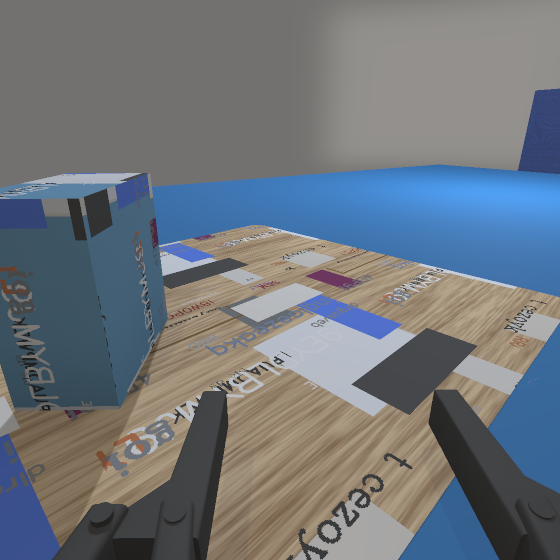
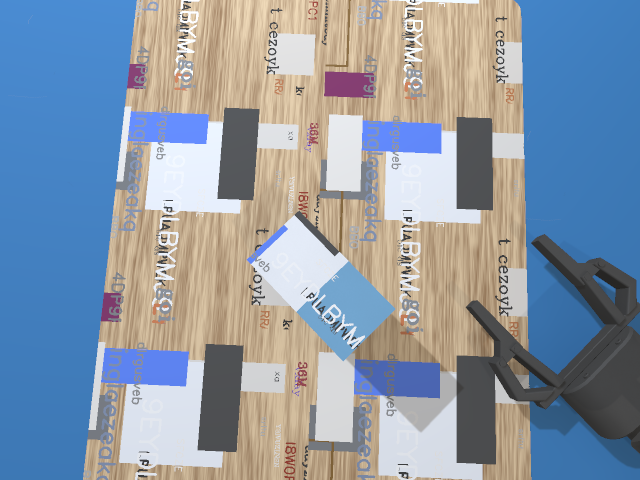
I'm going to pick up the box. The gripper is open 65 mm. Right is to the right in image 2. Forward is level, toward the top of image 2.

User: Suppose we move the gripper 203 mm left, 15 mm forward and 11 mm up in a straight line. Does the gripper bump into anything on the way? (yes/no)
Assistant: yes
